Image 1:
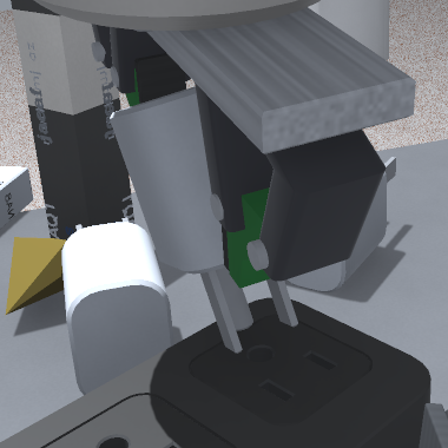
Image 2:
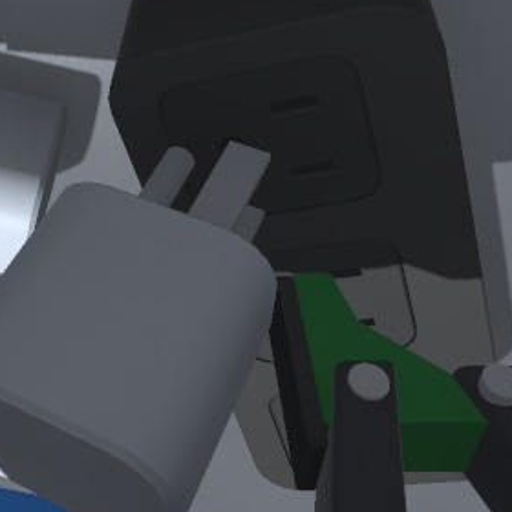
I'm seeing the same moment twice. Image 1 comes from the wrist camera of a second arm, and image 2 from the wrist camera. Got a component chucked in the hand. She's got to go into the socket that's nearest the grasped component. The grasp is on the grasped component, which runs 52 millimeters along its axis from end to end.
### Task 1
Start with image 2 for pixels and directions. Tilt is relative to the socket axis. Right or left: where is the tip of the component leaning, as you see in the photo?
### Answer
right
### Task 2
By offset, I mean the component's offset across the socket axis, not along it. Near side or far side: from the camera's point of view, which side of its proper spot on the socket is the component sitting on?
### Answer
Far side
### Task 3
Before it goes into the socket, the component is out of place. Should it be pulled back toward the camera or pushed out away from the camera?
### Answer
Pulled back
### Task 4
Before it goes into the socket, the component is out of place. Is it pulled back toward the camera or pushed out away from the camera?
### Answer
Pushed out
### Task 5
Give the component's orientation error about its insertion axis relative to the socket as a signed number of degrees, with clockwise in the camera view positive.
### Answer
19°
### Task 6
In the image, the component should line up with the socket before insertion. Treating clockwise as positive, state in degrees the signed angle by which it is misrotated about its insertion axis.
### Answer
+19°
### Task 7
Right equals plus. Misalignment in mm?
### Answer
-8.0 mm
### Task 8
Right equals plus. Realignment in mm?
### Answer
8.0 mm
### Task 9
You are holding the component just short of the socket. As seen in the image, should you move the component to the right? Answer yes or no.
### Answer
Yes
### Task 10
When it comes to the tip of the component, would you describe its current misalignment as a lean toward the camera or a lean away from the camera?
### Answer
Toward
